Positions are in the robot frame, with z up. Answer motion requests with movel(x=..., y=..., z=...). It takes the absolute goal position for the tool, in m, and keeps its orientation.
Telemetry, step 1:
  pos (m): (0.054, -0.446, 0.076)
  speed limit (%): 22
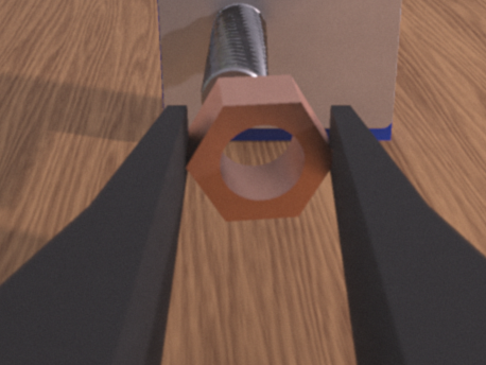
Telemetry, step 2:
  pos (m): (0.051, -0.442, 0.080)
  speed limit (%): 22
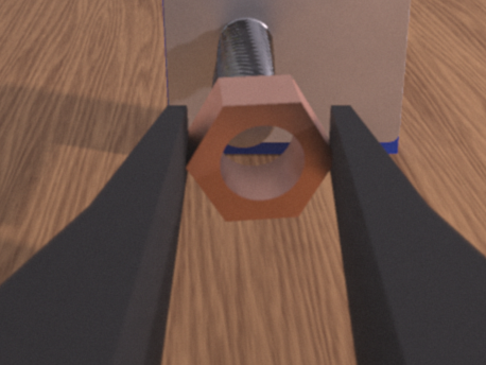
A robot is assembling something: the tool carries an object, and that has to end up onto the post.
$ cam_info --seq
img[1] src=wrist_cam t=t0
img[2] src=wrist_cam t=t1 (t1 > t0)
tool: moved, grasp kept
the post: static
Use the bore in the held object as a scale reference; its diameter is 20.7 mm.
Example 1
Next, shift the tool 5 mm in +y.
movel(x=0.051, y=-0.437, z=0.080)
